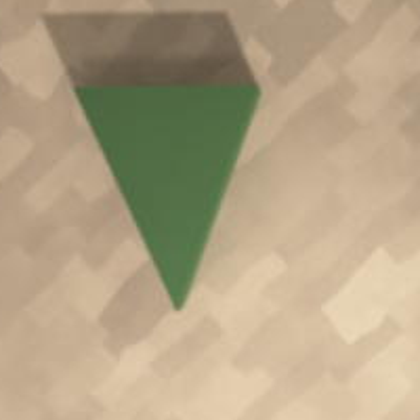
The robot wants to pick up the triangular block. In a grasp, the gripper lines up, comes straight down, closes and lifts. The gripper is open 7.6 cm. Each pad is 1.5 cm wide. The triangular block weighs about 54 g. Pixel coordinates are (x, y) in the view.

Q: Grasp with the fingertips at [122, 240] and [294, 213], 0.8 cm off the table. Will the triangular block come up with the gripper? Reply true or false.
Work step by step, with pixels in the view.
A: Way in: clear.
The fingers overlap it by 1.0 cm from their tips.
Width at the pads: 3.2 cm
Once gripped, the pads press on it about 20° from head-on.
Weight: about 54 g
Center of mass: [173, 166], 2.7 cm horizontally from the middle of where it's gripped
The pads can hold that.
Answer: true
